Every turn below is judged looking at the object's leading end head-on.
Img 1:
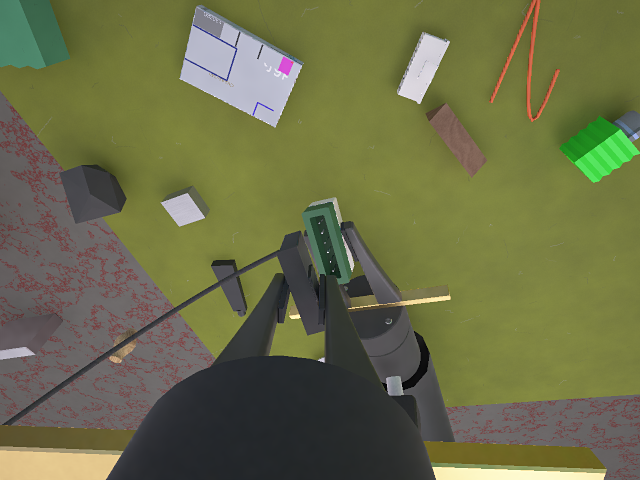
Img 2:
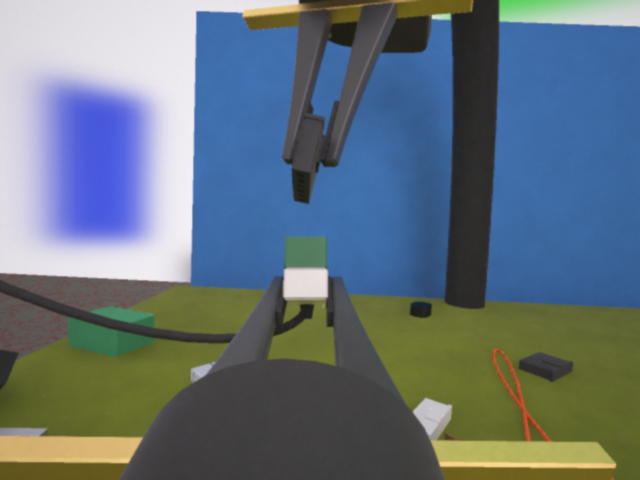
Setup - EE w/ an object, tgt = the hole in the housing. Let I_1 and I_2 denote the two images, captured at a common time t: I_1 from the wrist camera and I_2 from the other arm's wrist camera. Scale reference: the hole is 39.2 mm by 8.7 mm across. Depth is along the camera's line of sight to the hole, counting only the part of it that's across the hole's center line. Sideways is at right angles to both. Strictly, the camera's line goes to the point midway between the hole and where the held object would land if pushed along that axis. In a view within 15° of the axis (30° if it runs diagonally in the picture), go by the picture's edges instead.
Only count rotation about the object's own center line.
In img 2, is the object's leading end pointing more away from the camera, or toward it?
Toward
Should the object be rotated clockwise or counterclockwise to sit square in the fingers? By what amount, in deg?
20° counterclockwise
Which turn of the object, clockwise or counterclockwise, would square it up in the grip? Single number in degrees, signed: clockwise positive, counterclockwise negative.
-20
